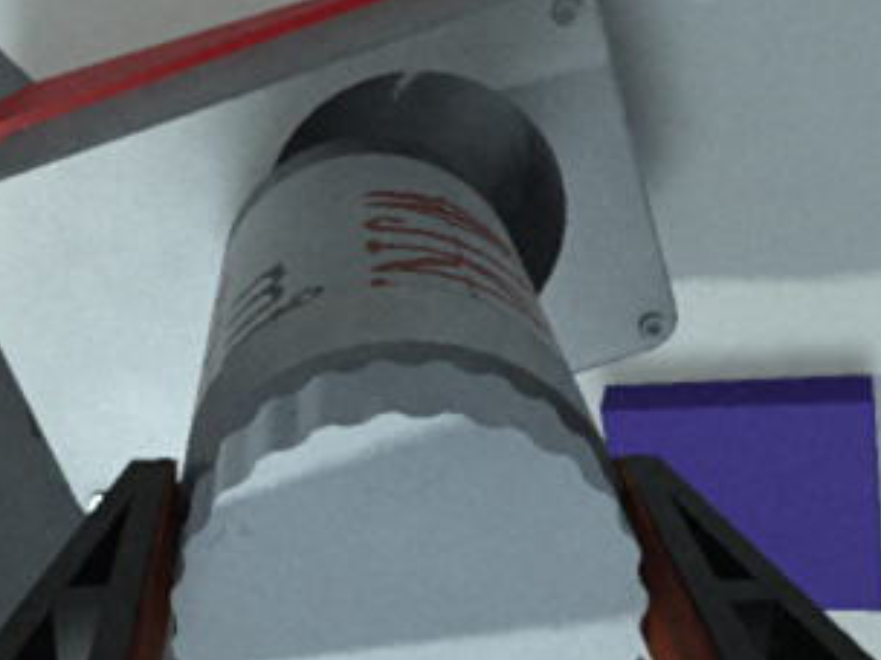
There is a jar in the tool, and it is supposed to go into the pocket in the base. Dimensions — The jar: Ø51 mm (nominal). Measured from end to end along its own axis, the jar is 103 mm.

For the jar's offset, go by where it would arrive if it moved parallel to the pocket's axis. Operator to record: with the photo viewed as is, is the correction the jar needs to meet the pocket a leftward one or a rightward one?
Rightward
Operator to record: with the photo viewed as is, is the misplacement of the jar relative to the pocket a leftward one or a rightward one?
Leftward
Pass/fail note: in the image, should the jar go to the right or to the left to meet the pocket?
To the right
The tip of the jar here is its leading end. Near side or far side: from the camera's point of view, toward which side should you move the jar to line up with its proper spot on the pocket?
Near side
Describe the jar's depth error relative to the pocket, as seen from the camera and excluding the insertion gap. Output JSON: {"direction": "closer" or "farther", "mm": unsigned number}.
{"direction": "farther", "mm": 6.4}
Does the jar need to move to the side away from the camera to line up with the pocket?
No
